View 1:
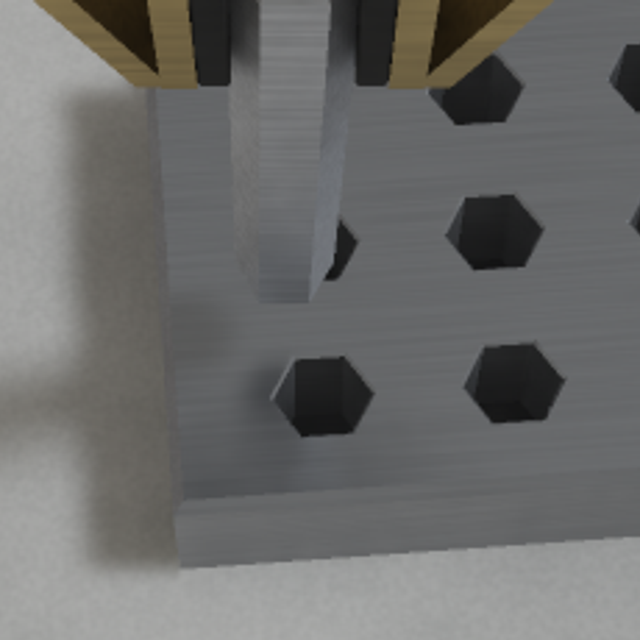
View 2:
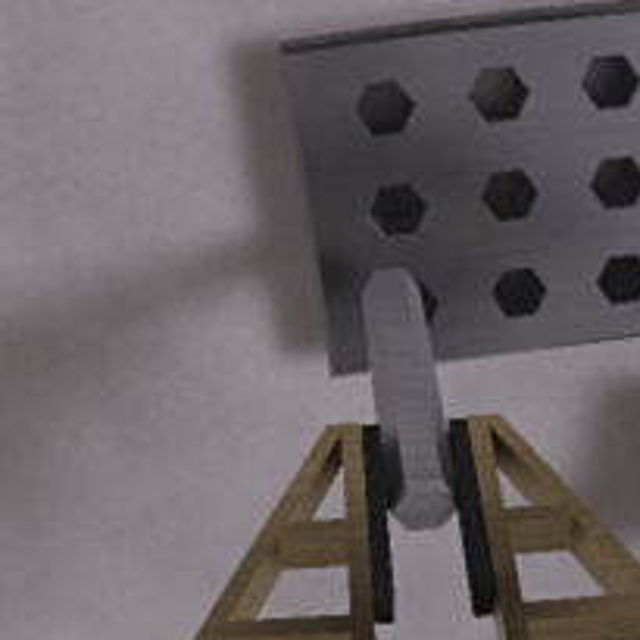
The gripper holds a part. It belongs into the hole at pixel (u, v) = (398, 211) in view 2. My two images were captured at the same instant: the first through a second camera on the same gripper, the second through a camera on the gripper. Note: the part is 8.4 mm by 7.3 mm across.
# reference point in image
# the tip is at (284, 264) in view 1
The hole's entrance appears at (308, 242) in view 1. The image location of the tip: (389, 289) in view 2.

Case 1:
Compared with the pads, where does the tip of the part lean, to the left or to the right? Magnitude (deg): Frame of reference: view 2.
Left, 1 deg
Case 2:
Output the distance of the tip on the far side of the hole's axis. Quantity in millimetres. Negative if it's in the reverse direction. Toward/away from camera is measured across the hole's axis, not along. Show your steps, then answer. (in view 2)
View 2: tip at (389, 289), hole at (398, 211)
View 1: tip at (284, 264), hole at (308, 242)
Let g be the gap along the axis, d the offset away from view 2's camera, and s the offset to the right in view 2
s ≈ -3.5 mm
In view 2 it looks 10.7 mm out along the axis: 0.27 g + 0.96 d + 0.04 s = 10.7
In view 1 it looks -1.8 mm out along the axis: 0.58 g - 0.8 d + 0.13 s = -1.8
Solving: g = 9.6 mm, d = 8.6 mm
So: 8.6
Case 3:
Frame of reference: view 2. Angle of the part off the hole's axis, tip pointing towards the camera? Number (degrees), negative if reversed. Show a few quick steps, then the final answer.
Tip at (389, 289)
30 mm back along its center line: (409, 415)
If it were straight, that would be at (403, 369)
The difference has a component of 48.4 px further from the camera
At about 7.46 px/mm, that's 48.4 / 7.46 = 6.5 mm
Its rear end leans asin(6.5 / 30) = 13° that way, so its tip points nearer to the camera
So: 13
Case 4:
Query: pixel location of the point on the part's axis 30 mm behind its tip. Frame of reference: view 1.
(290, 87)
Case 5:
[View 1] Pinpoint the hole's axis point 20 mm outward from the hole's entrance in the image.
(311, 91)
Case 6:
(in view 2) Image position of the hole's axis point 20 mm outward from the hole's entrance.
(407, 249)
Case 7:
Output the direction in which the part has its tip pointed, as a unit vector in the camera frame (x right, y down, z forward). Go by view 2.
[-0.05, -0.62, 0.79]
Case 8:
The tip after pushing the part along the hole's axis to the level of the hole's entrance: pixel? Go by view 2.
(386, 268)
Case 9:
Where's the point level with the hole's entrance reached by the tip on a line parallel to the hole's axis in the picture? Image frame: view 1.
(284, 329)
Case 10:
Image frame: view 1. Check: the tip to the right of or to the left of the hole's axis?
Left
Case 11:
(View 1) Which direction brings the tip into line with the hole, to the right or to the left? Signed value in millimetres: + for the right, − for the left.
2.2
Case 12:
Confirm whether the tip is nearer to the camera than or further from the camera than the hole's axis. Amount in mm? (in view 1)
Nearer, 9.1 mm
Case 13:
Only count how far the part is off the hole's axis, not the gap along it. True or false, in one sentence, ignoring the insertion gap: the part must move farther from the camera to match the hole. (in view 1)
True, it must move farther from the camera.
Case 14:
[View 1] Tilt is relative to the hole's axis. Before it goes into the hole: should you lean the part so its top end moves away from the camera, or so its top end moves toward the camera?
away
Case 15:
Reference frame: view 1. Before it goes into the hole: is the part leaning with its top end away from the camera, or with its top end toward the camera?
toward
